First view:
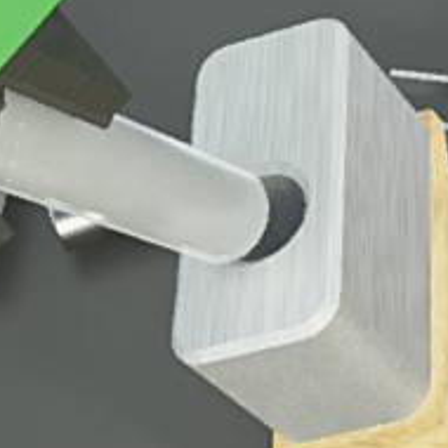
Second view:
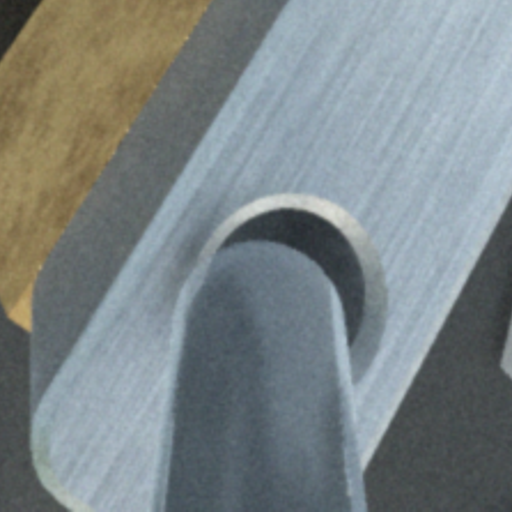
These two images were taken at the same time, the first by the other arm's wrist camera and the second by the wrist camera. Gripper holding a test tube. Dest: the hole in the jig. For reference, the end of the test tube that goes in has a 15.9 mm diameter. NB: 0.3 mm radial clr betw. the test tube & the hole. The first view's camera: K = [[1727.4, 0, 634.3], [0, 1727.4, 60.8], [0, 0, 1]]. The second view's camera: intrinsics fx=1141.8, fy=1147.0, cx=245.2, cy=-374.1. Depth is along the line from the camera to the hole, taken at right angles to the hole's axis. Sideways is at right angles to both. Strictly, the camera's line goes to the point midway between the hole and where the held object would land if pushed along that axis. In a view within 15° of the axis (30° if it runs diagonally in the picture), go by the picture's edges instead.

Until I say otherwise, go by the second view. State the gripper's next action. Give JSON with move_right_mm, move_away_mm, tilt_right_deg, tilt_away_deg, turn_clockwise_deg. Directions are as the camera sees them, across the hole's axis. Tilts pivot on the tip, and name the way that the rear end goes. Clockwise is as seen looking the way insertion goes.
{"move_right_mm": 3.1, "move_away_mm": 1.8, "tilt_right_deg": 15, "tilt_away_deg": -4, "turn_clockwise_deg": 0}
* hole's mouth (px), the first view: (256, 212)
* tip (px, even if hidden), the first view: (230, 217)
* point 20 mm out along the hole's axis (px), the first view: (192, 152)
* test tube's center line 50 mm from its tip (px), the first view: (27, 137)
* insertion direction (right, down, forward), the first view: [0.33, 0.54, 0.77]
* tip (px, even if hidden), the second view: (258, 321)
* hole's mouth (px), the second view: (288, 305)
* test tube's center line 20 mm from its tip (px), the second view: (257, 477)
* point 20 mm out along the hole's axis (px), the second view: (342, 401)
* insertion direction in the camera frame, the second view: [-0.18, 0.19, 0.97]
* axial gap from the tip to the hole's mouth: 3.3 mm
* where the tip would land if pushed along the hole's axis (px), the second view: (252, 307)
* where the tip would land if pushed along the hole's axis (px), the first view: (240, 226)
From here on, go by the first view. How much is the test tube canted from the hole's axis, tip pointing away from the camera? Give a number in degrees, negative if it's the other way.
9.1
